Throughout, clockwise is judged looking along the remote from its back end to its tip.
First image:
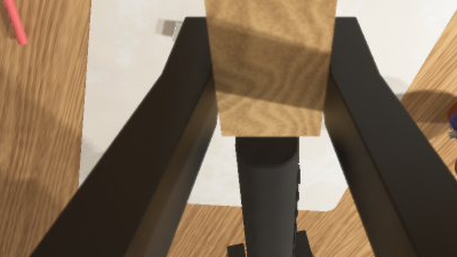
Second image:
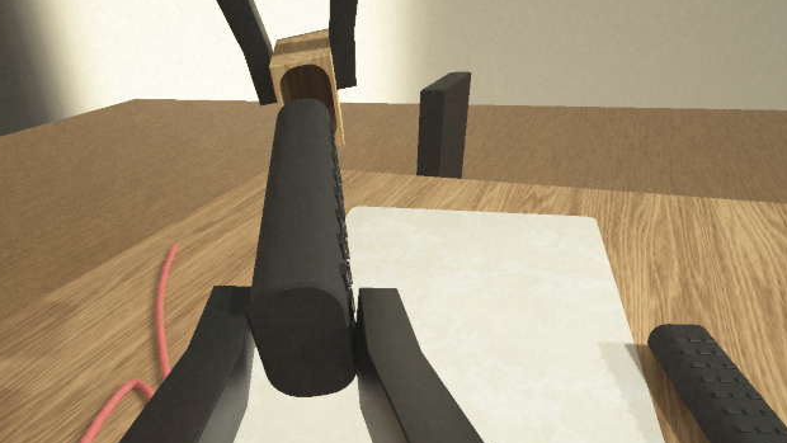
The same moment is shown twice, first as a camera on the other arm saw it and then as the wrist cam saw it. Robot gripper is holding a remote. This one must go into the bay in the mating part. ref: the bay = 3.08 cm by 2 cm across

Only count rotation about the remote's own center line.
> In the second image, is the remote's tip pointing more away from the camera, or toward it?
away

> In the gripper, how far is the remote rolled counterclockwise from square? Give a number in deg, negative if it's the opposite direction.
+12
